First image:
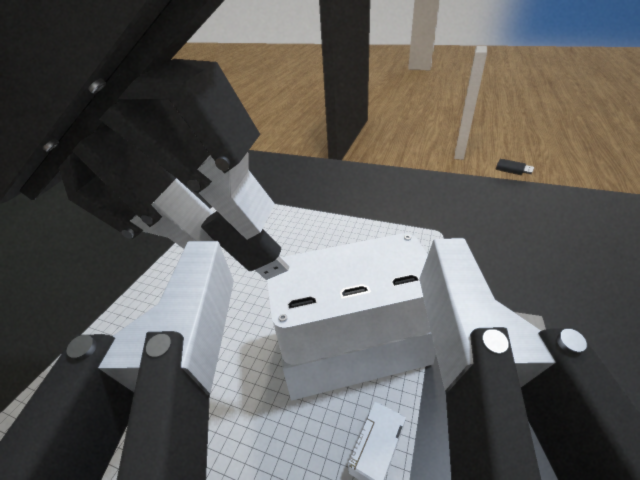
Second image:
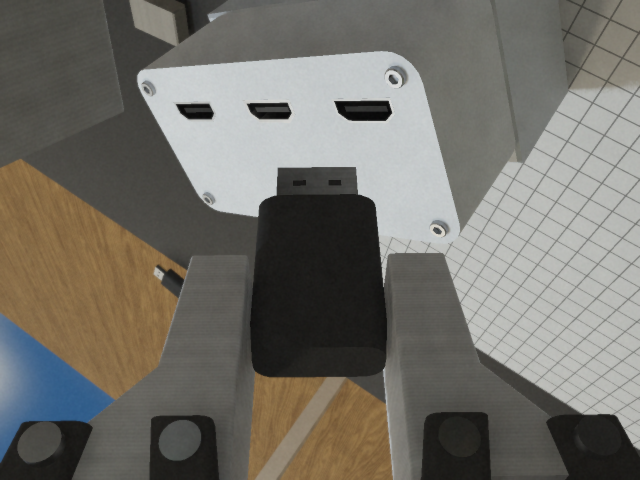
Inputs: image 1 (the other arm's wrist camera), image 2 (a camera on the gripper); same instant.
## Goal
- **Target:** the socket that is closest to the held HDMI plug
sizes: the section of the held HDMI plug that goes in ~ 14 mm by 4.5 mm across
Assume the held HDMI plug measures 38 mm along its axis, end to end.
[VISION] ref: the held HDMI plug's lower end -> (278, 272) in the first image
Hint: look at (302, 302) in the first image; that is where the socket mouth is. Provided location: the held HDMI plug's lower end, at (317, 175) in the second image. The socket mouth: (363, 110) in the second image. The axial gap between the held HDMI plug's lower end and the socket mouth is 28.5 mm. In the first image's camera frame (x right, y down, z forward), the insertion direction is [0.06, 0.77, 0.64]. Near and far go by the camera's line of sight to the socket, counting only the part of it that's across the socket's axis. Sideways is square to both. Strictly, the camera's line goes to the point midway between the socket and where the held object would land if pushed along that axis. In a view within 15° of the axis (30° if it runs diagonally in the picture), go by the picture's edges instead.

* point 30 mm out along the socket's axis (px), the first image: (295, 260)
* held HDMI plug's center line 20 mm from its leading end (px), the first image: (248, 243)
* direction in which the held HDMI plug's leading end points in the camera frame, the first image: [0.59, 0.67, 0.44]
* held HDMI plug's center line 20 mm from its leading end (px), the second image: (317, 261)
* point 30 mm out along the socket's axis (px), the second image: (285, 192)
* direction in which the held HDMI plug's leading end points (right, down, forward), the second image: [-0.01, -0.76, 0.65]
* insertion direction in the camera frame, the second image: [0.54, -0.64, 0.54]
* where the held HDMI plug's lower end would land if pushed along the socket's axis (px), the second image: (392, 95)
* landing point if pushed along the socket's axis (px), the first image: (286, 311)
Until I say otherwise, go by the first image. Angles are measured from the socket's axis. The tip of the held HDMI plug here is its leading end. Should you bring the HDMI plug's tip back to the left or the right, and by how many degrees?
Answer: The left, 31°
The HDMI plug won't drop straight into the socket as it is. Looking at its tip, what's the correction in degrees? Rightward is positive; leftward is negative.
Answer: -31°
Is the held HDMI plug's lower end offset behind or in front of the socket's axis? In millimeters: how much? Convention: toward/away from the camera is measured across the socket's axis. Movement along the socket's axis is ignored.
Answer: 3.7 mm in front
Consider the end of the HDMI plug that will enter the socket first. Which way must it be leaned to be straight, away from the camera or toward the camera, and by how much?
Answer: Away from the camera, 14°
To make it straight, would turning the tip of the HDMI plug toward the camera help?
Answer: No
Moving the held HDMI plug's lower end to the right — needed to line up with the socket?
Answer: yes
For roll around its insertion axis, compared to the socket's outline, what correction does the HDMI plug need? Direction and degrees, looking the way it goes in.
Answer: Counterclockwise 23°
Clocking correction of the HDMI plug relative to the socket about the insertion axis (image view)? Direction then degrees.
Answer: CCW 23 deg
